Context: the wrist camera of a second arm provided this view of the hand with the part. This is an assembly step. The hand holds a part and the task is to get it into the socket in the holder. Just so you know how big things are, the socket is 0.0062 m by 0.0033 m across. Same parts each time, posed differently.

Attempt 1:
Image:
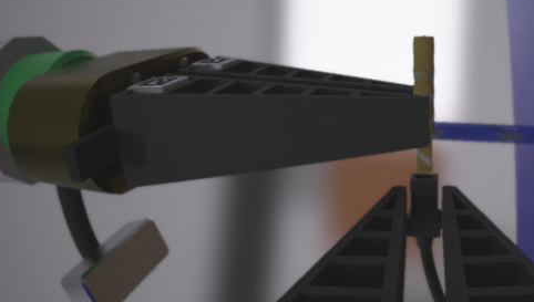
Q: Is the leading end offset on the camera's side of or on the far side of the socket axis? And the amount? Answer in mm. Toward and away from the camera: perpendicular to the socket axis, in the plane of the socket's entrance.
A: 0.0 mm
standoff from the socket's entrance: 2.2 mm

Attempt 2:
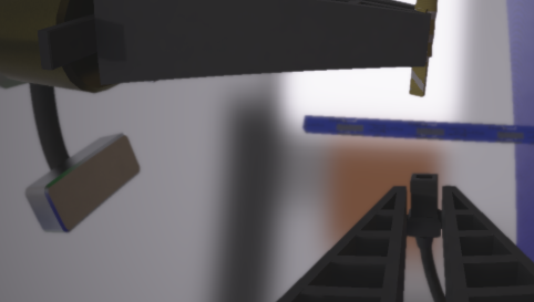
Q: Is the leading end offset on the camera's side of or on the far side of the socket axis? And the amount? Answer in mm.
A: camera's side, 0.9 mm
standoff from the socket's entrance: 31.0 mm

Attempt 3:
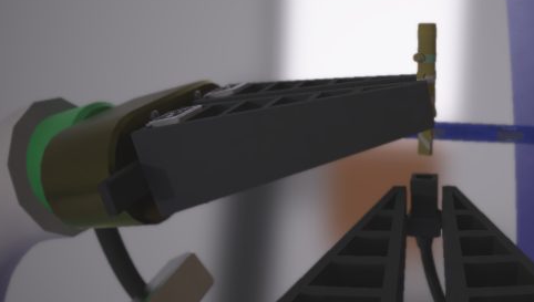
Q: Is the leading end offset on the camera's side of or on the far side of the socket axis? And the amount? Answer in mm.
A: far side, 6.1 mm
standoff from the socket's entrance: 6.3 mm

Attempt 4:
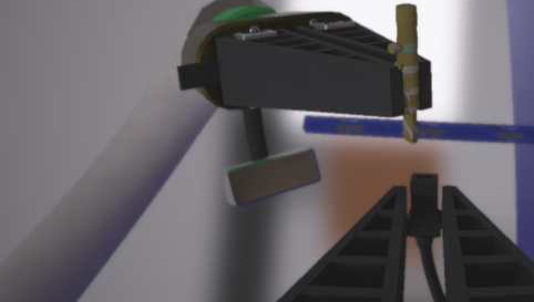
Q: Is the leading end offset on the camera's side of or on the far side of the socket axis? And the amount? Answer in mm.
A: far side, 0.3 mm
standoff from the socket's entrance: 14.1 mm

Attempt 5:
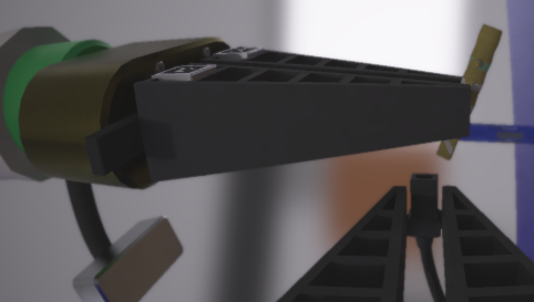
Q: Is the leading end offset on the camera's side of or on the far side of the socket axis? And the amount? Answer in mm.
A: camera's side, 1.5 mm
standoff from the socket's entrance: 8.4 mm
